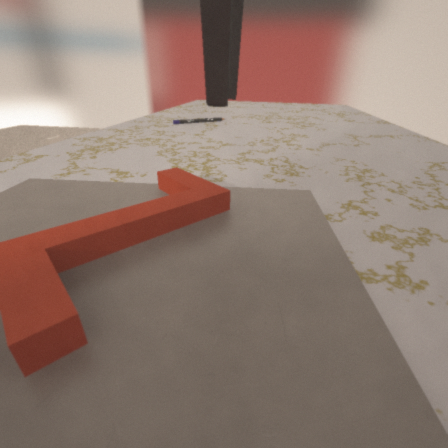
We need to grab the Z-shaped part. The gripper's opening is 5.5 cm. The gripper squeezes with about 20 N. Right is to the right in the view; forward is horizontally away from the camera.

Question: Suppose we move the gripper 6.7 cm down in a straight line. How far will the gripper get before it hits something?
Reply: All the way
